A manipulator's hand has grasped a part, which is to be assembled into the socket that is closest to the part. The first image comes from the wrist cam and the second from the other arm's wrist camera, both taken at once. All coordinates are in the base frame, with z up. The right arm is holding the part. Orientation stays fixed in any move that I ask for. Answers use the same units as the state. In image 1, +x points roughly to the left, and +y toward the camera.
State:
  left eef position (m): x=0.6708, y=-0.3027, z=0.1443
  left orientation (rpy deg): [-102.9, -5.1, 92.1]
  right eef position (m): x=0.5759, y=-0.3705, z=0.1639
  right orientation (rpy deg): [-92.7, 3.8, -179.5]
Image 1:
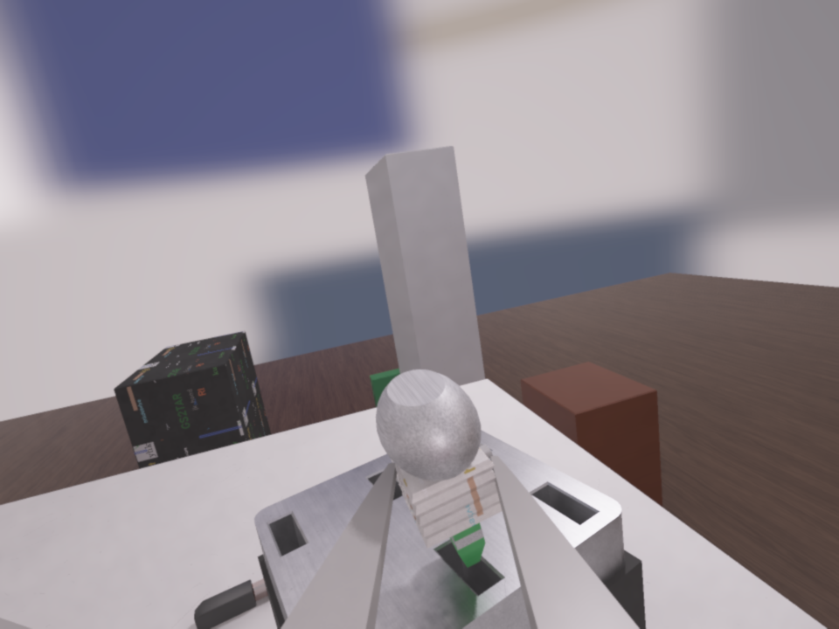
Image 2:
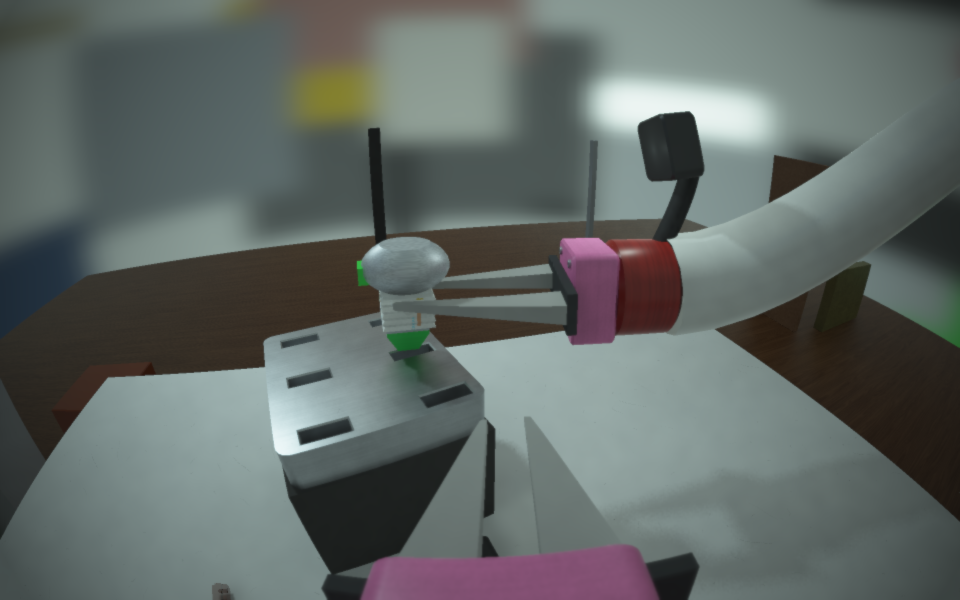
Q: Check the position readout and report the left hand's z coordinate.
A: 0.1443
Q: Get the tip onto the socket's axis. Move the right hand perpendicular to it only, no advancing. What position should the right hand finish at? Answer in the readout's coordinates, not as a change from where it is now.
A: x=0.5762, y=-0.3677, z=0.1639
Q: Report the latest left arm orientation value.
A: [-102.9, -5.1, 92.1]
